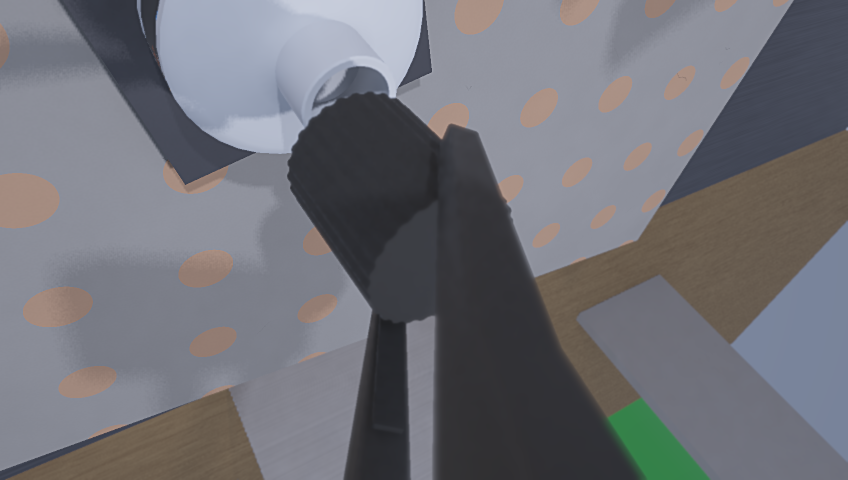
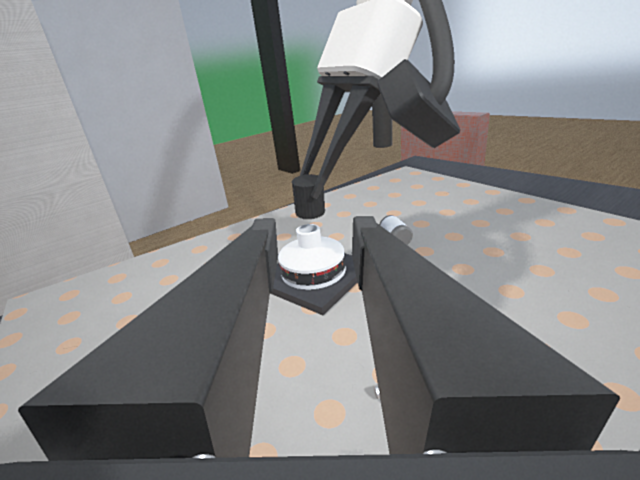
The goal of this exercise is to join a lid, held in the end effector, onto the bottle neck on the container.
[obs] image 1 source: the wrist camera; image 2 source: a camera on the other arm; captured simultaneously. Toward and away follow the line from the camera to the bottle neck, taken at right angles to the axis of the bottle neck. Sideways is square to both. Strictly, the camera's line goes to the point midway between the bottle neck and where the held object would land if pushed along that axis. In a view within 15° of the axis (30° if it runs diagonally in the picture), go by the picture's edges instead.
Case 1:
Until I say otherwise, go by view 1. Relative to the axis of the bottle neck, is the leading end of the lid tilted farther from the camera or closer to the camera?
farther
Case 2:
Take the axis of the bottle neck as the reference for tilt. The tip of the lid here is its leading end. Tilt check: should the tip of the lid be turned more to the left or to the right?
right
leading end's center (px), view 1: [355, 157]
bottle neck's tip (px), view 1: [351, 104]
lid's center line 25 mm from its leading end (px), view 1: [422, 235]
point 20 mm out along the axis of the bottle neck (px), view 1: [396, 162]
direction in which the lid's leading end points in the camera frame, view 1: [-0.53, -0.61, 0.59]
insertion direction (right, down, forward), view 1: [-0.50, -0.68, 0.54]
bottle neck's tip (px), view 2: [307, 228]
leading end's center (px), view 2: [310, 212]
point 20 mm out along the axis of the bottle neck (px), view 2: [305, 209]
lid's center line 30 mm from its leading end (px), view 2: [307, 181]
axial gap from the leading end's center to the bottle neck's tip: 14.4 mm
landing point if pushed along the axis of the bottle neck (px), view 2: [312, 226]
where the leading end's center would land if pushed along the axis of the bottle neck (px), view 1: [325, 115]
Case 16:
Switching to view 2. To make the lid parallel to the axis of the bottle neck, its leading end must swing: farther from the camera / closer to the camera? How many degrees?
closer, 5 deg
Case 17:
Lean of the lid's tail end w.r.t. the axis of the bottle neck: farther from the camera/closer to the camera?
closer
